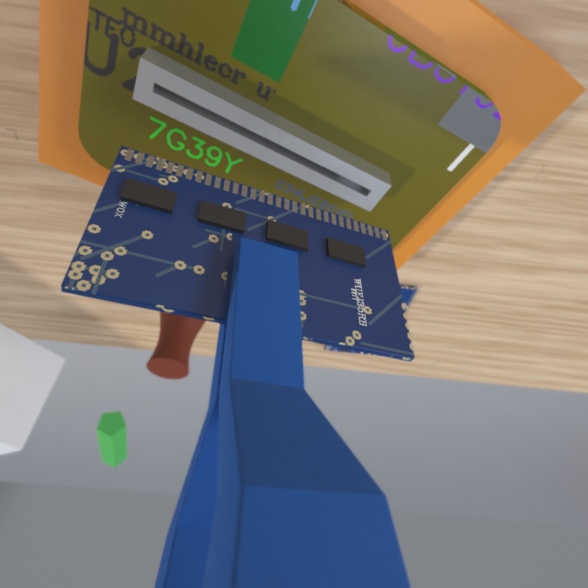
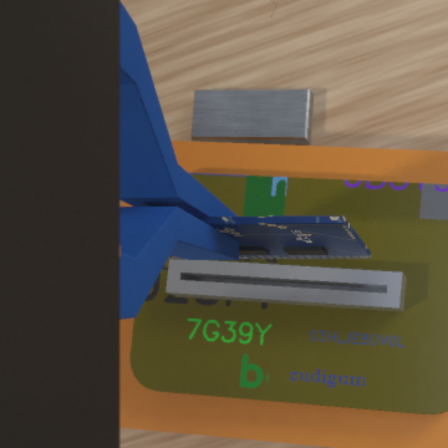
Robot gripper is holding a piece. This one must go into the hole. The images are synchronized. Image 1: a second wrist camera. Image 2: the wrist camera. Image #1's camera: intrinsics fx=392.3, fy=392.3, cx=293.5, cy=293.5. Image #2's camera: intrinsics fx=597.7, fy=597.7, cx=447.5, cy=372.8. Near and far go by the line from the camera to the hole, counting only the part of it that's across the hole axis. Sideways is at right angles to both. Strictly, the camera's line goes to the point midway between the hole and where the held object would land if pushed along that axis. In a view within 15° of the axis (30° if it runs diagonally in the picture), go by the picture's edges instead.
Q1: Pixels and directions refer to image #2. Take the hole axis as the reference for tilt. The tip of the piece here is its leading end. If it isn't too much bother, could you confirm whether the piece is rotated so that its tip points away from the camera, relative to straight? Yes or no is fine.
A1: Yes

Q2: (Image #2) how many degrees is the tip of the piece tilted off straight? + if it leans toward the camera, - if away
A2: -5°

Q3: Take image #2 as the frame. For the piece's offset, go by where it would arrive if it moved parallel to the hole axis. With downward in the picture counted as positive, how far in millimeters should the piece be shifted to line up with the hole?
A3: +2 mm

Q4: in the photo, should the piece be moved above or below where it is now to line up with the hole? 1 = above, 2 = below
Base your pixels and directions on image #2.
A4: 2

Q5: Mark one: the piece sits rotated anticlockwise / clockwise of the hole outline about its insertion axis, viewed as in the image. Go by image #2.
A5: anticlockwise

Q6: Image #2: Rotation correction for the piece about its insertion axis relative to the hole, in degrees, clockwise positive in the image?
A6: +5

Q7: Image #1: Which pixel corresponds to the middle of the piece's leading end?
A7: (268, 194)

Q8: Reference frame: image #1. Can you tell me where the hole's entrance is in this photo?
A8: (271, 145)

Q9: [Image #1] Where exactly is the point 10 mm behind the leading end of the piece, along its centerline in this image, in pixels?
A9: (267, 225)

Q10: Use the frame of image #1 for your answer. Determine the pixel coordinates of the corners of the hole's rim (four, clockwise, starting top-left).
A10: (155, 83), (370, 190), (365, 196), (153, 92)

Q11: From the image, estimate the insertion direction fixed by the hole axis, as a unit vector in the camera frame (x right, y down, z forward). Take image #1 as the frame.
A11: [0.04, -0.76, 0.65]

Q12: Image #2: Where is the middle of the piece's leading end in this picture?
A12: (248, 255)

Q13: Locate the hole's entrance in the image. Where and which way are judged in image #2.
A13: (281, 282)

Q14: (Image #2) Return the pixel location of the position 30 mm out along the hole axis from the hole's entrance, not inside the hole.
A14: (236, 257)

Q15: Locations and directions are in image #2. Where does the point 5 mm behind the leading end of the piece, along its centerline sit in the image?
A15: (241, 252)

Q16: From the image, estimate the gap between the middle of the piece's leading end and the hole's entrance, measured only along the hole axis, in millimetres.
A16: 25 mm

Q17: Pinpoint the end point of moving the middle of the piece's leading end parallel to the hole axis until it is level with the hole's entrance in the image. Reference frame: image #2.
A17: (284, 276)

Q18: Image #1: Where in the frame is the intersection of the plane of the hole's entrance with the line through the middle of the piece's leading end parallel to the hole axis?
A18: (276, 140)

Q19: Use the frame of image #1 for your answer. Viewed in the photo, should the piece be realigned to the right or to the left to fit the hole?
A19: Left

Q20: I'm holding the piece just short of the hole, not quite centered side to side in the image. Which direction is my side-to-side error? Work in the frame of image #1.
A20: Rightward.
